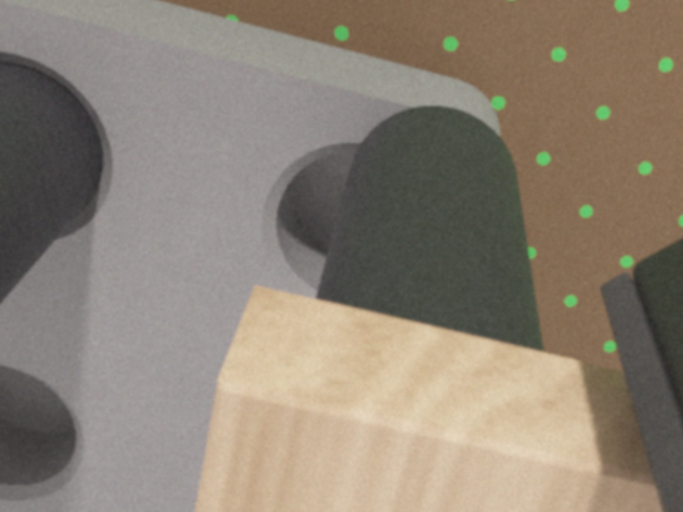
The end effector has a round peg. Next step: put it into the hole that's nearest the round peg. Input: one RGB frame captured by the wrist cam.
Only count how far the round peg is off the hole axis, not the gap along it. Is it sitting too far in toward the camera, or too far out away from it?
Too far in toward the camera
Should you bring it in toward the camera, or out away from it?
Out away from it
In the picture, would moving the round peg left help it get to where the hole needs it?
Yes
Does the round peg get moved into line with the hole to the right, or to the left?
left
